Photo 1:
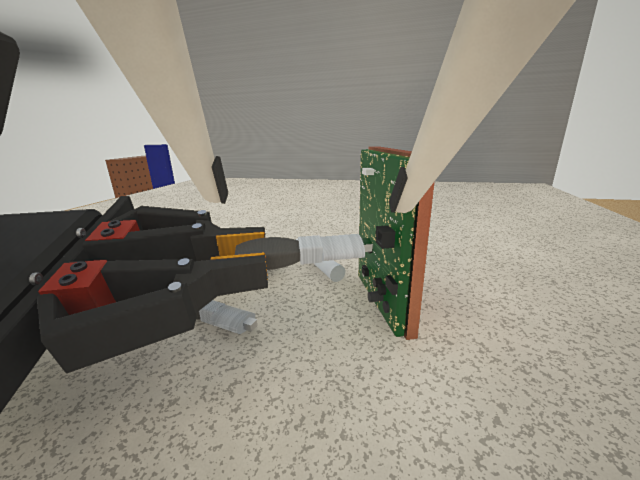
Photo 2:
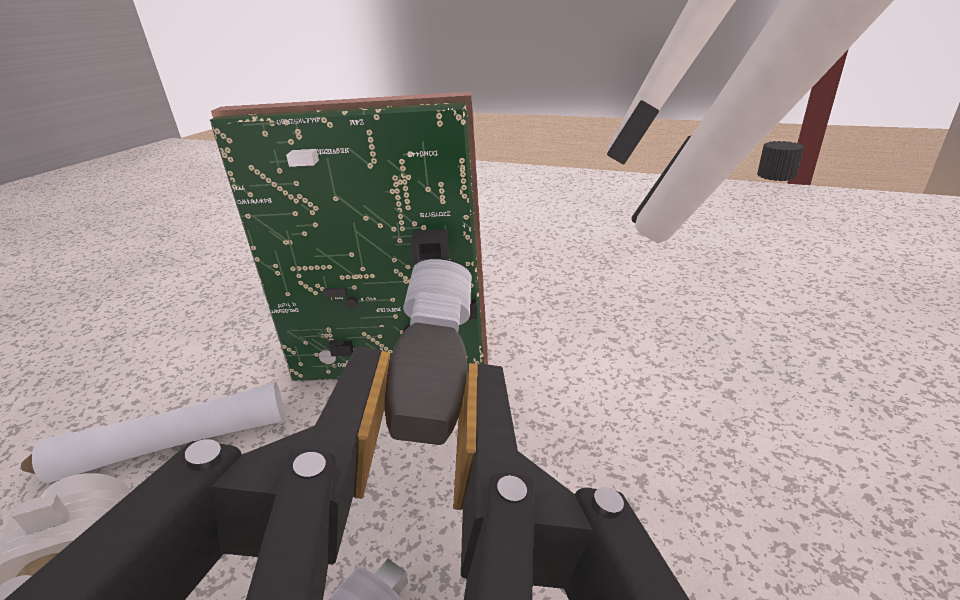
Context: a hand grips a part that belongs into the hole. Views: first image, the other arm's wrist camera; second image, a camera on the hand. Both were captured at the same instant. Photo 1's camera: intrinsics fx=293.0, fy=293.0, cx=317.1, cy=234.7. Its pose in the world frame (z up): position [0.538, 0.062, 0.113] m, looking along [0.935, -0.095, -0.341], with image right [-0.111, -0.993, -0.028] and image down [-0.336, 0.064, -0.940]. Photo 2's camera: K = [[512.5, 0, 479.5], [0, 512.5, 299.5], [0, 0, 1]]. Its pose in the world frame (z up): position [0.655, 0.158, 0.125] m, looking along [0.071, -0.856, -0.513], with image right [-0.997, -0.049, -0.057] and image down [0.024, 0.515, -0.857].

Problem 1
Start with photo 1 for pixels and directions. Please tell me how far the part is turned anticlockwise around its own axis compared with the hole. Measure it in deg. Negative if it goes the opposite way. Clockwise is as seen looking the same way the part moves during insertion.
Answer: -13

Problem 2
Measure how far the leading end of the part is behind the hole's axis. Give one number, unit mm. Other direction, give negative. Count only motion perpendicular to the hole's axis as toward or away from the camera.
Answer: -4

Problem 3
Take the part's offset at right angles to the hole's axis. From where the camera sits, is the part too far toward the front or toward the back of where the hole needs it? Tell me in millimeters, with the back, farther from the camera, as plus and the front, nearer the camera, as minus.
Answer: -4 mm

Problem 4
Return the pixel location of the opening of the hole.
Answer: (379, 237)

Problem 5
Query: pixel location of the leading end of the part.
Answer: (370, 244)

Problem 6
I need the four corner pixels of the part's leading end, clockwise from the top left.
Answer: (369, 237), (372, 244), (372, 251), (368, 244)

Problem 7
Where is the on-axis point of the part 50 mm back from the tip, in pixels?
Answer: (274, 252)

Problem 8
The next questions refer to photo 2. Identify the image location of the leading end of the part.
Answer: (443, 265)

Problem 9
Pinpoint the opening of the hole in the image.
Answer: (429, 251)

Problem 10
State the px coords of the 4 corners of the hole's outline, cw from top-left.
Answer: (417, 244), (439, 243), (441, 259), (419, 260)

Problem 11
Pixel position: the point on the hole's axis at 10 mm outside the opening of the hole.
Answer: (426, 266)

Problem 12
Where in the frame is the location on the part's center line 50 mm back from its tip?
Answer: (428, 368)

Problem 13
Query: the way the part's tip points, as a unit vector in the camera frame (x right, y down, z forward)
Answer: [0.01, -0.51, 0.86]

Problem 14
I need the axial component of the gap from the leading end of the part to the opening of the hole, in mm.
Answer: 6 mm

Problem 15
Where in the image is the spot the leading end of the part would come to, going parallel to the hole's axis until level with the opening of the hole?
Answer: (444, 256)

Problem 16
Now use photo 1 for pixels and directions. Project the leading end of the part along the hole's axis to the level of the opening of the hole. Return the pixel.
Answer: (381, 243)
